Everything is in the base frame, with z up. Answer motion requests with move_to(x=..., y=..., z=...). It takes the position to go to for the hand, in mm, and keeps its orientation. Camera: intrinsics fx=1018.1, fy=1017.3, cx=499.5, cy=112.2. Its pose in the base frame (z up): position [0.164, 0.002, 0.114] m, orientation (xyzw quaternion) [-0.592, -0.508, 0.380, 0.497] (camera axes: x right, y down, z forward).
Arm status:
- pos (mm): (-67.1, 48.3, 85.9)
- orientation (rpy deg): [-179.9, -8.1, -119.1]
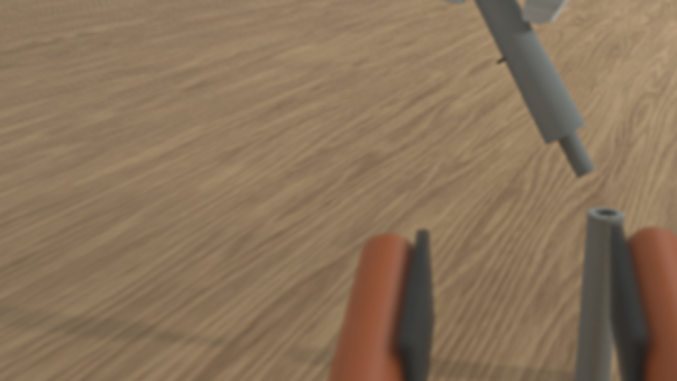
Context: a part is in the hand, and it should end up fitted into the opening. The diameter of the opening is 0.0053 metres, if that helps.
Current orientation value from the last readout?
[-179.9, -8.1, -119.1]
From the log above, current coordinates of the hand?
(-67.1, 48.3, 85.9)
